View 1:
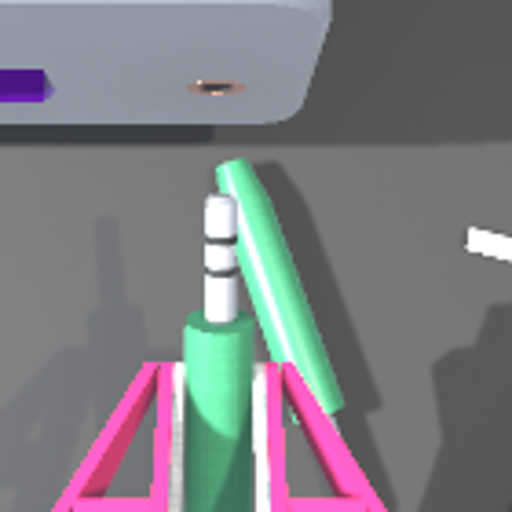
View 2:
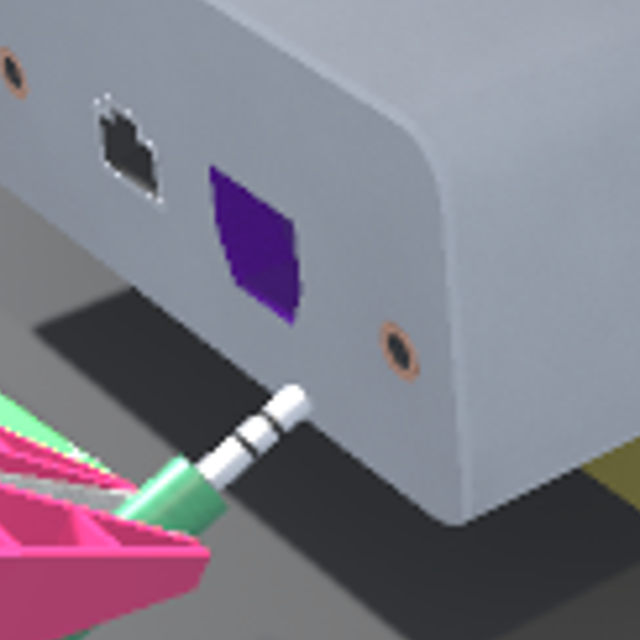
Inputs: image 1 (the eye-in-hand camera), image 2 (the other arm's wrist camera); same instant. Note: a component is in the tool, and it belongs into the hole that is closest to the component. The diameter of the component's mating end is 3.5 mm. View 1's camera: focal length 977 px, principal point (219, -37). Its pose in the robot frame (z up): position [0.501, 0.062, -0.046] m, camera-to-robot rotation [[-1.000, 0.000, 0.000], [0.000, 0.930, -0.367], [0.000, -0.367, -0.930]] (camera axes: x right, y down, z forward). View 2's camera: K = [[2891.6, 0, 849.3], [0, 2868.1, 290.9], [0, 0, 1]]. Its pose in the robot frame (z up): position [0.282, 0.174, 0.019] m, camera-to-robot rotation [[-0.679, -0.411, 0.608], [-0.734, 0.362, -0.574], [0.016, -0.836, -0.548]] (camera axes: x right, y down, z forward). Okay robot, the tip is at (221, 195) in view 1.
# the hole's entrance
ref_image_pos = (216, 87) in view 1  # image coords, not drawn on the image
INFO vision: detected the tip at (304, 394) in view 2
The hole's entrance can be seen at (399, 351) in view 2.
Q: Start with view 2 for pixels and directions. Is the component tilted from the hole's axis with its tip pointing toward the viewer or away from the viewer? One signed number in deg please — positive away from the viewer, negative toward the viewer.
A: -15
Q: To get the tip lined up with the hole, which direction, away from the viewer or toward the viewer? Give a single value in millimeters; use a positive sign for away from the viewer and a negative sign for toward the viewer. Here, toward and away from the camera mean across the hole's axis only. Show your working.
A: View 2: tip at (304, 394), hole at (399, 351)
View 1: tip at (221, 195), hole at (216, 87)
Let g be the gap along the axis, d the offset away from view 2's camera, and s the offset downward in view 2
s ≈ 0.0 mm
In view 2 it looks 10.8 mm out along the axis: 0.89 g + 0.45 d = 10.8
In view 1 it looks 0.6 mm across the axis (right is positive): -0.78 d + 0.63 s = 0.6
Solving: g = 12.5 mm, d = -0.8 mm
Final answer: +0.8
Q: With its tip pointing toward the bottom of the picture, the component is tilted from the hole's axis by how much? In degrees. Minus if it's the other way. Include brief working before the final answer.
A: Tip at (304, 394)
10 mm back along its center line: (232, 457)
If it were straight, that would be at (222, 431)
The difference has a component of 28.2 px toward the bottom of the picture
At about 9.62 px/mm, that's 28.2 / 9.62 = 2.9 mm
Its tail end leans asin(2.9 / 10) = 17° that way, so its tip points toward the top of the picture
Final answer: -17
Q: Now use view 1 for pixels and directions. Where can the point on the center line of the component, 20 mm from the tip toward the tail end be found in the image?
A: (219, 373)
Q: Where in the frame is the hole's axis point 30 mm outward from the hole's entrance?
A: (216, 366)
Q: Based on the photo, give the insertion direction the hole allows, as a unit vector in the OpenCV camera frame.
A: [0.00, -0.93, 0.37]
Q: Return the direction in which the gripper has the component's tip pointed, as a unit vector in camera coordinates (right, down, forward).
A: [0.01, -1.00, -0.02]
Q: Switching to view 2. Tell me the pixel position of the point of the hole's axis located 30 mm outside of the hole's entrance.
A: (155, 461)
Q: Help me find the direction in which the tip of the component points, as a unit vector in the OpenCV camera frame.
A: [0.69, -0.65, 0.31]
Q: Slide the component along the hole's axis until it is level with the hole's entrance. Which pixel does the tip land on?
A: (401, 350)
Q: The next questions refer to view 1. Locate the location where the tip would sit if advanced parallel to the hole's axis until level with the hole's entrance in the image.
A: (221, 86)
